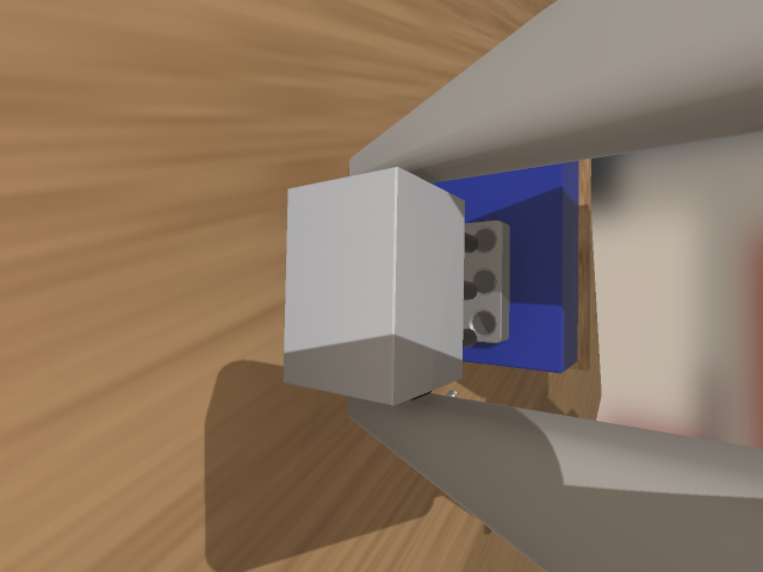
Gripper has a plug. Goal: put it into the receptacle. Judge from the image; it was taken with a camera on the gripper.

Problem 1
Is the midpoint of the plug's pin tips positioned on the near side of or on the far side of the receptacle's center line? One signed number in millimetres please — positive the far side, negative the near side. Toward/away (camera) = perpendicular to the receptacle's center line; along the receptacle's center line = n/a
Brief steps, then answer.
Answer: Leading end at (447, 290), receptacle at (463, 281)
Gap along the axis ≈ 14.6 mm
Pushed straight in, it lands at (469, 290)
Its miss has a component of 6.7 px to the near side
Scale that way ≈ 3.15 px/mm
Offset = 6.7 / 3.15 = 2.1 mm
Final answer: -2.1
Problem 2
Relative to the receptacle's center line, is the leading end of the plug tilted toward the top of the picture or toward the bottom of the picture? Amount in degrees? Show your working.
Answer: Leading end at (447, 290)
30 mm back along its center line: (382, 287)
If it were straight, that would be at (380, 289)
The difference has a component of 2.5 px toward the top of the picture
At about 4.94 px/mm, that's 2.5 / 4.94 = 0.5 mm
Its rear end leans asin(0.5 / 30) = 1° that way, so its leading end points toward the bottom of the picture
Final answer: down, 1°
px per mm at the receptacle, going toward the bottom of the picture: 3.4
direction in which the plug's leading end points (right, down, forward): [0.57, 0.03, 0.82]
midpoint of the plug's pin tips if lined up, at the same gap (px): (440, 280)
